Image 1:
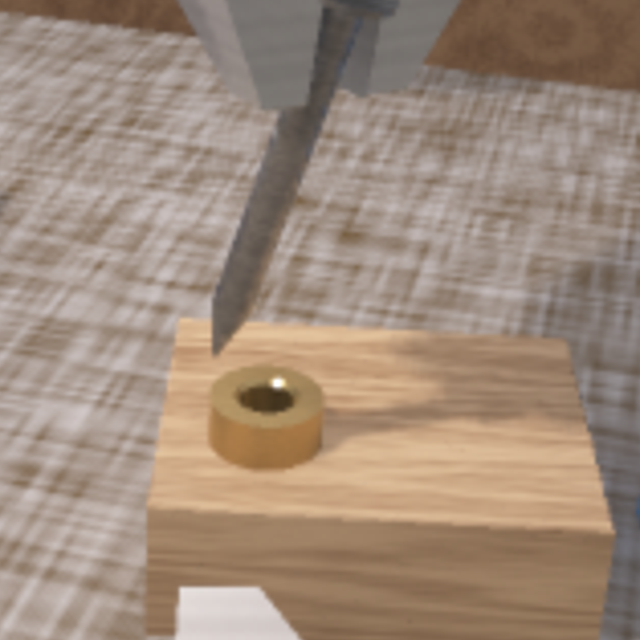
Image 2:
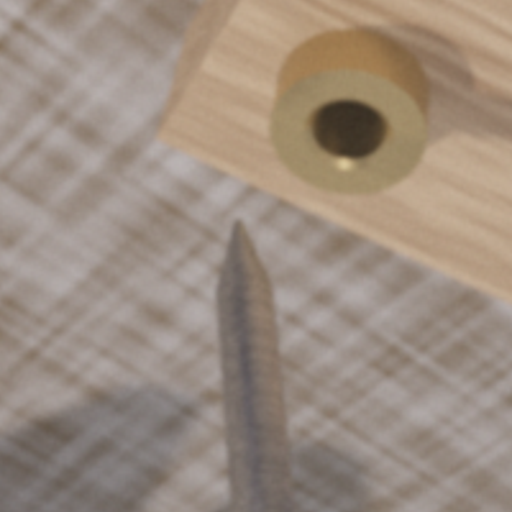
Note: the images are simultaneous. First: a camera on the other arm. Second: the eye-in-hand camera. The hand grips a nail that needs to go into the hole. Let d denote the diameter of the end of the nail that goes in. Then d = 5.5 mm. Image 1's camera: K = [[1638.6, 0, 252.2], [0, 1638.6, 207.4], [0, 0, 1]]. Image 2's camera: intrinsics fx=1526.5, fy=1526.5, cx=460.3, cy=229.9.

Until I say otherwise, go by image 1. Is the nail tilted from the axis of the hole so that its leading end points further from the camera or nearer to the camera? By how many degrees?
6 deg further

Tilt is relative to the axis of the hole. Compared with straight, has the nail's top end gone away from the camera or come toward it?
Toward

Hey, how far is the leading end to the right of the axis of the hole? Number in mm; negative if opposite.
-7

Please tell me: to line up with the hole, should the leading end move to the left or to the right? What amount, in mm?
7 mm right

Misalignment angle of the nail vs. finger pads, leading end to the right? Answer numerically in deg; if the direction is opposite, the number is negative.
-9

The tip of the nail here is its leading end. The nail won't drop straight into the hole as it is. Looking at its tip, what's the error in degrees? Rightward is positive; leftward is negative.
-15°

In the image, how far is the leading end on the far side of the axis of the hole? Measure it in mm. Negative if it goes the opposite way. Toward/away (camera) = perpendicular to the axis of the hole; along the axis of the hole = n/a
-7

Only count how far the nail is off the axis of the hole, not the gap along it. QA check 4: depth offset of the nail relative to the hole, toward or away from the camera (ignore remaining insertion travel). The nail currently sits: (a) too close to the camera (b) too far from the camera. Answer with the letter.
a
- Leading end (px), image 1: [214, 354]
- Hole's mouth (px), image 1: [267, 395]
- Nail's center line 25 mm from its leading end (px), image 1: [270, 203]
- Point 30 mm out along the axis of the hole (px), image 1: [275, 202]
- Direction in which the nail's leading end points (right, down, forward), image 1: [-0.29, 0.81, 0.51]
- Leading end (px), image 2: [238, 221]
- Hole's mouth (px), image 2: [348, 134]
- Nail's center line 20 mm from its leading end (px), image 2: [253, 397]
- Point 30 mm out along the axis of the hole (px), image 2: [321, 344]
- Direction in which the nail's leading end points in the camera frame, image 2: [-0.15, -0.80, 0.58]
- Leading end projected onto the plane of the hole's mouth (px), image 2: [252, 153]
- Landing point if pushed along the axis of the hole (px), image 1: [212, 422]

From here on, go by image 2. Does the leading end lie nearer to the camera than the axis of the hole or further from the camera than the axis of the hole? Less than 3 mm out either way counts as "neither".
Further

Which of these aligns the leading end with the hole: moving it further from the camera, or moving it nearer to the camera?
Nearer
